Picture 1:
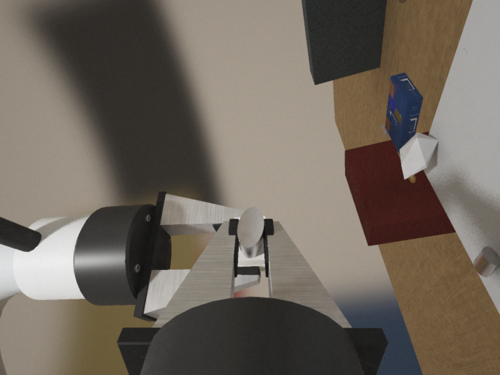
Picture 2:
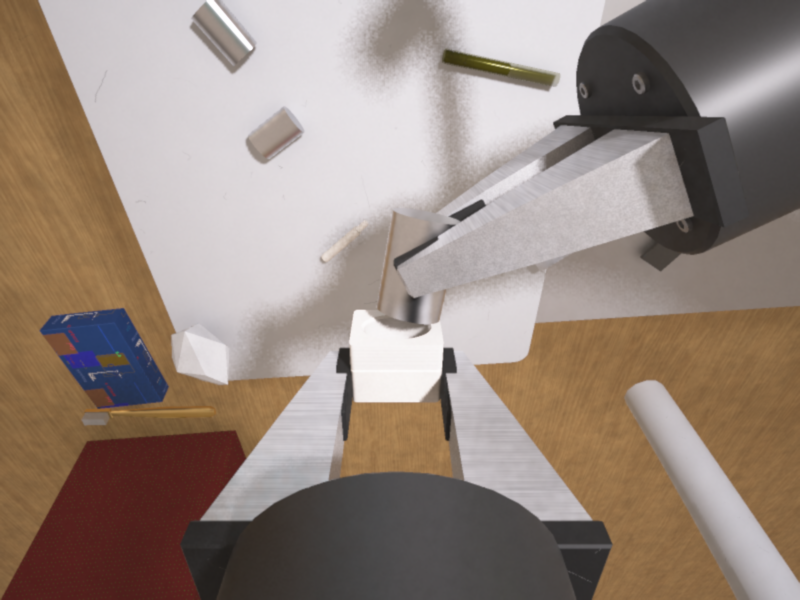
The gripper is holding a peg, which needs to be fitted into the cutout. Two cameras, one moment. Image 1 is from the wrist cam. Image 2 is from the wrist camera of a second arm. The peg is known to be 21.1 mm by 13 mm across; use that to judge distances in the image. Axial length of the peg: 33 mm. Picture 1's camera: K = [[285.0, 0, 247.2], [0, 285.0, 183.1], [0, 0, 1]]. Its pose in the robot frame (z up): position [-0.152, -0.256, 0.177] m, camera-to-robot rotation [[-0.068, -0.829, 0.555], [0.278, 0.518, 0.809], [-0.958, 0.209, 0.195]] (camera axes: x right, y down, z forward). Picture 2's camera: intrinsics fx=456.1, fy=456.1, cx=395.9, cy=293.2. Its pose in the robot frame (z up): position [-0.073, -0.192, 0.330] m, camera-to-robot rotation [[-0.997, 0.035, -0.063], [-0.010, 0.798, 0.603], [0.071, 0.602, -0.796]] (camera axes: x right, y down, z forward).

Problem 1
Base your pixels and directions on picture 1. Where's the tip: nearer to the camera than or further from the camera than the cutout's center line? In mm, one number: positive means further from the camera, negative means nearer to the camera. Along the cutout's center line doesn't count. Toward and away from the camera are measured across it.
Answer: -4.2
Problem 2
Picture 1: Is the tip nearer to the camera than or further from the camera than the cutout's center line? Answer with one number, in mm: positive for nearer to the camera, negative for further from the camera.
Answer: 4.2
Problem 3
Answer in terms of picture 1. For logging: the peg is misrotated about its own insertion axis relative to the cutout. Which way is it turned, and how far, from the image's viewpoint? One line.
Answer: clockwise 13 degrees
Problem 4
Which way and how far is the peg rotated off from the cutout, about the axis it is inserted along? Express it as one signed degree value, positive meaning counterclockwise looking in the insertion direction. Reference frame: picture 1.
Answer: -13°
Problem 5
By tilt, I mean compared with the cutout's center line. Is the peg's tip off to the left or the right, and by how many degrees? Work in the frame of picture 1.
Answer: The left, 3°
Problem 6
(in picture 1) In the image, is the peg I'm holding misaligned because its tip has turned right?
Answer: No
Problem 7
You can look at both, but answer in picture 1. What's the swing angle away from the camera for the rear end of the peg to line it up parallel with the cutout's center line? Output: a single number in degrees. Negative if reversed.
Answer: 11
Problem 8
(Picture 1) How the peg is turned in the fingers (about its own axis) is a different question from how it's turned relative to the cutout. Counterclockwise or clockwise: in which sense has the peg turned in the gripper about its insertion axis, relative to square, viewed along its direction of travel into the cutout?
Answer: Clockwise
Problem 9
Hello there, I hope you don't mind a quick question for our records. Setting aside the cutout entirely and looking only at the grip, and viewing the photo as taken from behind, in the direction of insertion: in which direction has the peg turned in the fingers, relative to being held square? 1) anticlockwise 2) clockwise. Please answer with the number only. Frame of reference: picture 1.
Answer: 2
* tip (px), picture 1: (251, 240)
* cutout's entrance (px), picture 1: (249, 237)
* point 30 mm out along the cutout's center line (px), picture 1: (241, 216)
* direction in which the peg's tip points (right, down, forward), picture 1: [0.03, 0.40, 0.91]
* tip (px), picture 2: (407, 313)
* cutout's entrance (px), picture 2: (396, 326)
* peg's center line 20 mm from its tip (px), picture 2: (419, 255)
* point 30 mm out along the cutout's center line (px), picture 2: (396, 241)
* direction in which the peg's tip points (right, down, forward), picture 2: [-0.16, 0.91, 0.38]
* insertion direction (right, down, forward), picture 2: [0.00, 0.87, 0.49]
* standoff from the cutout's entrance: 3.9 mm
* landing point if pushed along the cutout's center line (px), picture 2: (407, 323)
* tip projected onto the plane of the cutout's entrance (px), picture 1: (252, 243)
